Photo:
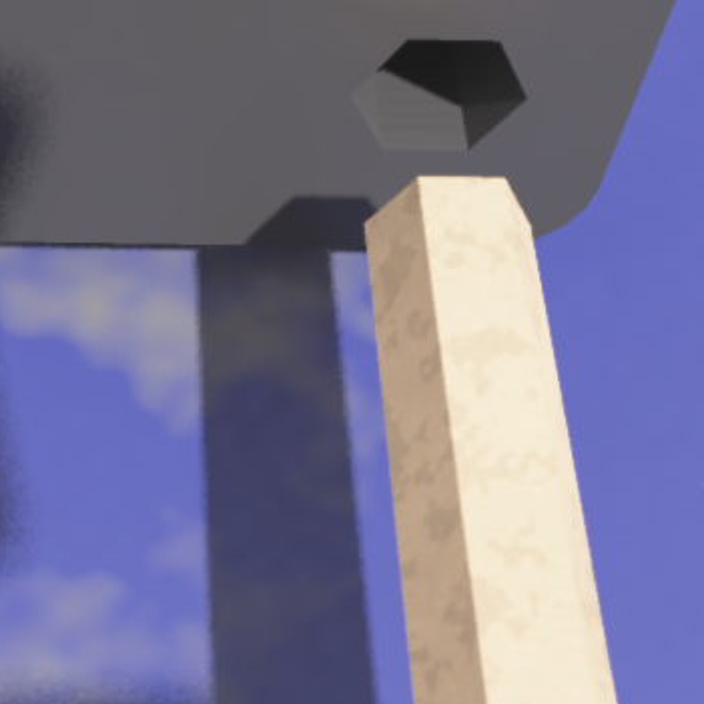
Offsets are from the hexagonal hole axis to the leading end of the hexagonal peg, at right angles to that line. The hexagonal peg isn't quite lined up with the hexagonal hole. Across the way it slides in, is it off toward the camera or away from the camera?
away
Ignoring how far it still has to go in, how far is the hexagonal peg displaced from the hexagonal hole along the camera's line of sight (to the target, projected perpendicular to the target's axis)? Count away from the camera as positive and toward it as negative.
+3.4 mm
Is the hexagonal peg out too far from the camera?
Yes
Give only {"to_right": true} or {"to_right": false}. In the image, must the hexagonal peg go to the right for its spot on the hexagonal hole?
{"to_right": true}
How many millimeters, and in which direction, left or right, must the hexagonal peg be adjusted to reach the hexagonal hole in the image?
0.9 mm, right
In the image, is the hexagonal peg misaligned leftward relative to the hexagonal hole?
Yes
